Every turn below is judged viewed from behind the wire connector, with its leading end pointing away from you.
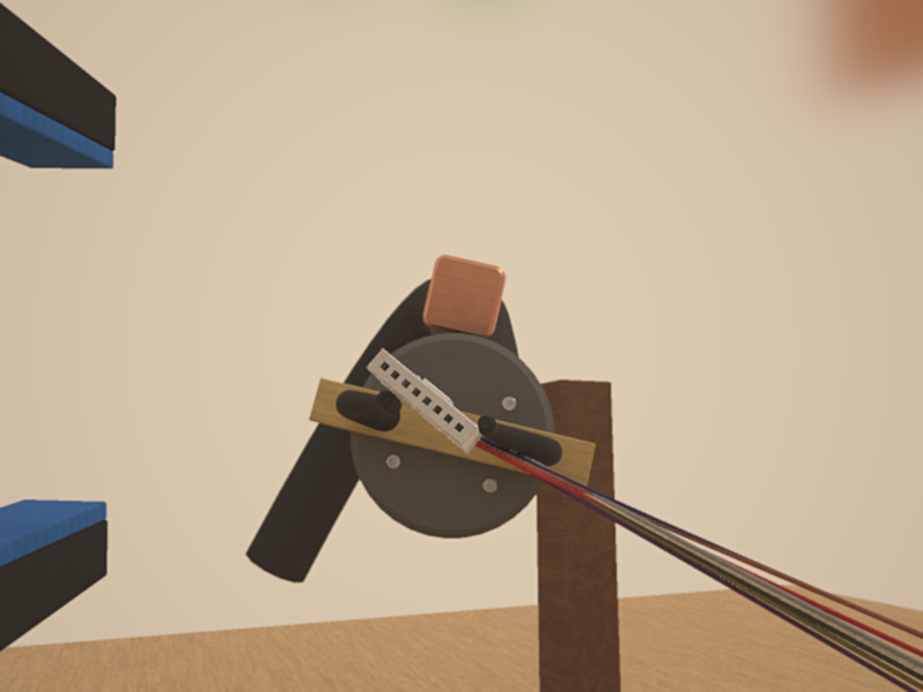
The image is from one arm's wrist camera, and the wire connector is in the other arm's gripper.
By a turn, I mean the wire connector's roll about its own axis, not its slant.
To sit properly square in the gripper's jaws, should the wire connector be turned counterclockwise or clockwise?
Clockwise
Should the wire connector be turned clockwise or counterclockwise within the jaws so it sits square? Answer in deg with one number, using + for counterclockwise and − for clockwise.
-26
